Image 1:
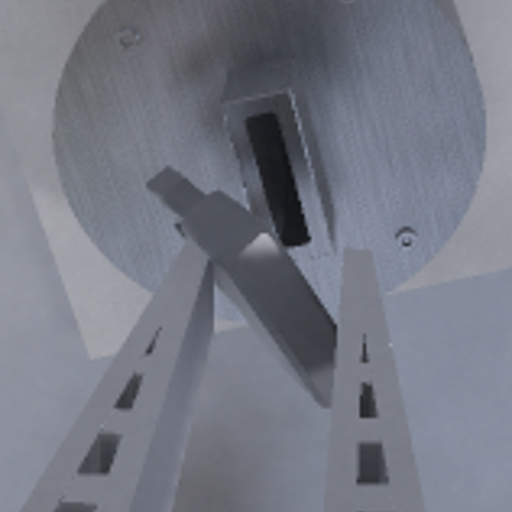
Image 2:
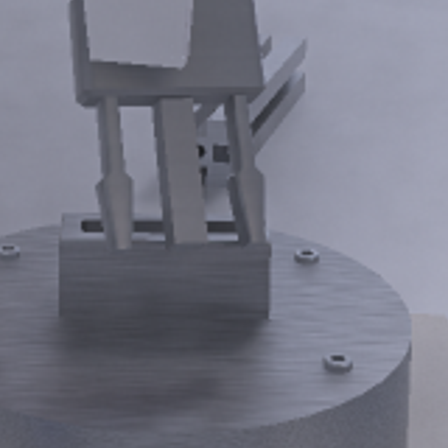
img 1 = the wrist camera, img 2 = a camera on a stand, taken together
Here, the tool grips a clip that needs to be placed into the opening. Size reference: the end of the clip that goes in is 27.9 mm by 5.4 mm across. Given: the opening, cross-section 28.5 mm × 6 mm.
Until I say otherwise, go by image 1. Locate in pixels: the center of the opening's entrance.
[278, 182]
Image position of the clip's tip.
[192, 226]
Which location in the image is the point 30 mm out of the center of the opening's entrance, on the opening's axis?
[265, 291]
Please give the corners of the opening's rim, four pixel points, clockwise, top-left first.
[243, 118], [276, 110], [311, 243], [280, 250]
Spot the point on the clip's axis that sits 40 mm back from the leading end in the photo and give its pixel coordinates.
[289, 312]
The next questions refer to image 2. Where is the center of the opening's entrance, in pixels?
[164, 226]
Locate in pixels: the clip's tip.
[187, 248]
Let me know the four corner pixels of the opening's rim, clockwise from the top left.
[82, 219], [245, 221], [248, 234], [80, 232]
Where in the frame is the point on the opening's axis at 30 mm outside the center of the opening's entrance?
[166, 57]
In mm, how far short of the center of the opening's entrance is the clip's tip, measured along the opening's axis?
2.8 mm
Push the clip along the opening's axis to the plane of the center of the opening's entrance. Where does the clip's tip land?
[187, 265]
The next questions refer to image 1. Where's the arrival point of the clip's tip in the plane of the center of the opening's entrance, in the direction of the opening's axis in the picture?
[194, 216]
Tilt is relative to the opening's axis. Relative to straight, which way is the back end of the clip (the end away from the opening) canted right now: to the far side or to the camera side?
Camera side
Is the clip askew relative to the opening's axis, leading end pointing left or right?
Left
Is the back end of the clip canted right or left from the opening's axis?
Right
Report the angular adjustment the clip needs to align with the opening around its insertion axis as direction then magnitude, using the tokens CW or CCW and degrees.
CW 16.0
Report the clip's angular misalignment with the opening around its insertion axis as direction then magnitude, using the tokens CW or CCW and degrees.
CCW 16.0
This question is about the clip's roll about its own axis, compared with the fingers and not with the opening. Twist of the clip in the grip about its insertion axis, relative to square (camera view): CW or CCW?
CCW
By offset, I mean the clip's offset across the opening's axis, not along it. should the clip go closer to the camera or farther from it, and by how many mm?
closer to the camera, 9.8 mm
